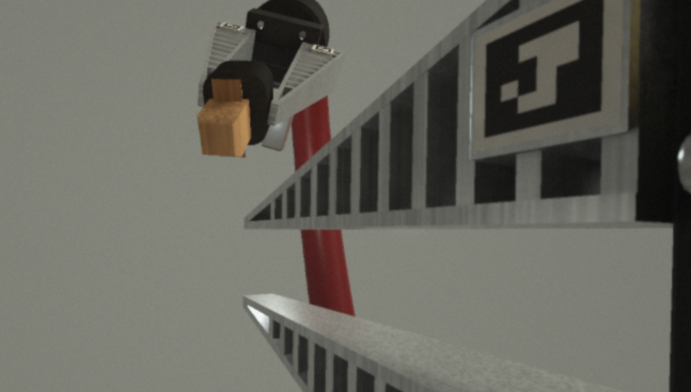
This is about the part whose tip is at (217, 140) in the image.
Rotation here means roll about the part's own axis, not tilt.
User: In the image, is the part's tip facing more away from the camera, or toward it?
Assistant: Toward

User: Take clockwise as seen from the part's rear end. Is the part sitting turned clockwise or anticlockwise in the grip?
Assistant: Clockwise
